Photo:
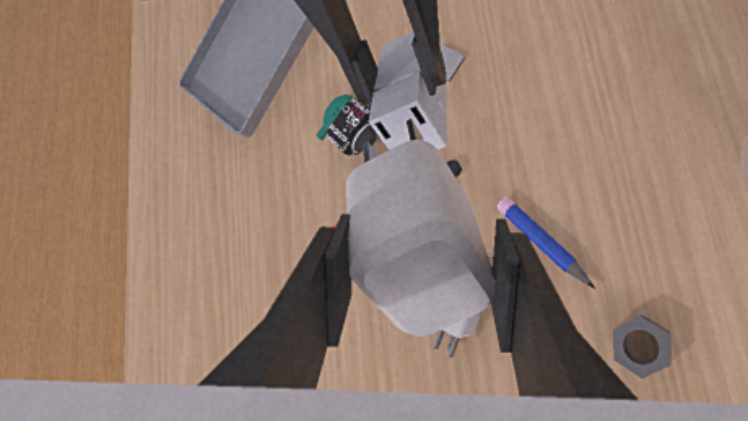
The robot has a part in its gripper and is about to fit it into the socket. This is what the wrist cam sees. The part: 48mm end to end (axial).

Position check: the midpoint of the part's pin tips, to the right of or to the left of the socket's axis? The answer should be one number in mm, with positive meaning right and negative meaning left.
-1.4
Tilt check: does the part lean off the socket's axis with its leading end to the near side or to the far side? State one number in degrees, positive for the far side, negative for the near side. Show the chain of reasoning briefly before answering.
Leading end at (402, 153)
30 mm back along its center line: (417, 229)
If it were straight, that would be at (394, 238)
The difference has a component of 9.4 px to the near side
At about 3.07 px/mm, that's 9.4 / 3.07 = 3.1 mm
Its rear end leans asin(3.1 / 30) = 6° that way, so its leading end points to the far side
Answer: 6
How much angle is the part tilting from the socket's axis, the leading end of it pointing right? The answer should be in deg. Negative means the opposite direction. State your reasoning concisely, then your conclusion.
Leading end at (402, 153)
30 mm back along its center line: (417, 229)
If it were straight, that would be at (394, 238)
The difference has a component of 21.3 px right
At about 4.56 px/mm, that's 21.3 / 4.56 = 4.7 mm
Its rear end leans asin(4.7 / 30) = 9° that way, so its leading end points left
Answer: -9
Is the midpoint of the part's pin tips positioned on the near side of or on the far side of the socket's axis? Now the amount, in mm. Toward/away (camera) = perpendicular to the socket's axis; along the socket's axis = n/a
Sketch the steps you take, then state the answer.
Leading end at (402, 153), socket at (408, 134)
Gap along the axis ≈ 26.3 mm
Pushed straight in, it lands at (406, 98)
Its miss has a component of 36.5 px to the near side
Scale that way ≈ 2.65 px/mm
Offset = 36.5 / 2.65 = 13.8 mm
Answer: Near side, 13.8 mm
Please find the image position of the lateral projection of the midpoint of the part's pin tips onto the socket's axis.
(404, 191)
